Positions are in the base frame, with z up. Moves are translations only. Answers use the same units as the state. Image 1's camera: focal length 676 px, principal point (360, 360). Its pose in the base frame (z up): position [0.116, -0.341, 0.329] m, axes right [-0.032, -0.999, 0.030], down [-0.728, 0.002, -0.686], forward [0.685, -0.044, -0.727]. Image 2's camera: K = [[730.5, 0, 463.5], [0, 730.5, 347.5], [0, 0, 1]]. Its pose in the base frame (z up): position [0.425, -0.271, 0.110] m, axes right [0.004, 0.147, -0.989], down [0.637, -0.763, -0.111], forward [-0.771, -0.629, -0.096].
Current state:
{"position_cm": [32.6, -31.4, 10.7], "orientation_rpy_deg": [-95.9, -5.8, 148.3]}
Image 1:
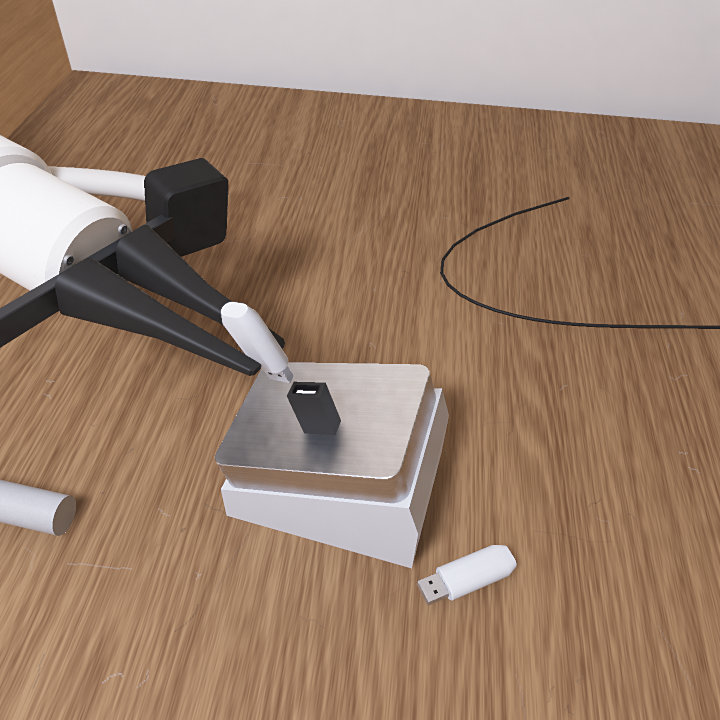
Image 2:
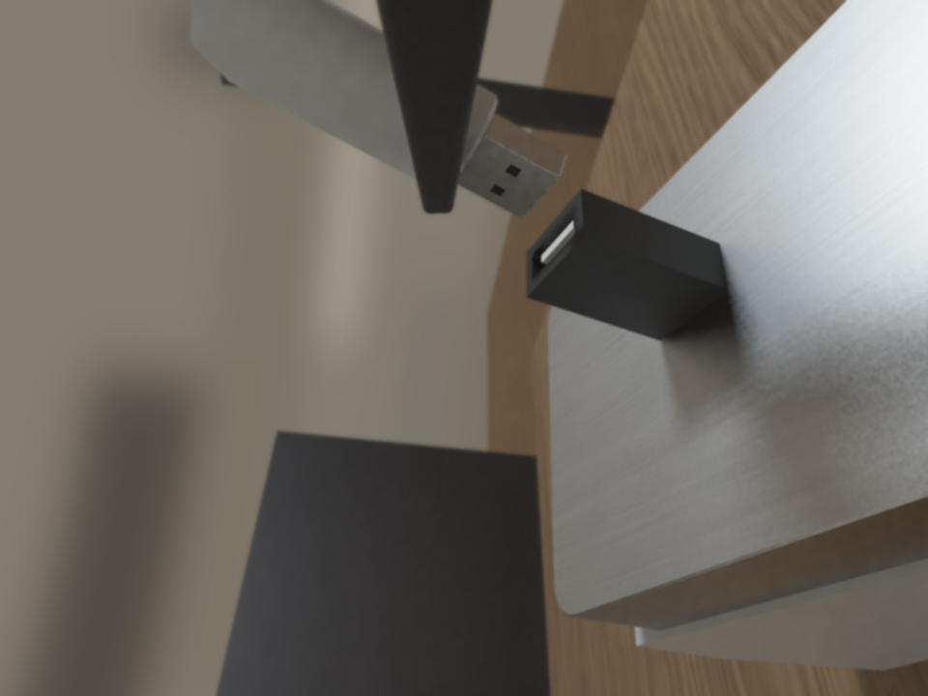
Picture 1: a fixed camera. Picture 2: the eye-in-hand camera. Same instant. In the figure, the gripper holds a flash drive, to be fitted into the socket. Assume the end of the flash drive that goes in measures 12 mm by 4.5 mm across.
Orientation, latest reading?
[-95.9, -5.8, 148.3]
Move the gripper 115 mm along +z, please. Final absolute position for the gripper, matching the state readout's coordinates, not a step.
[32.6, -31.4, 22.2]
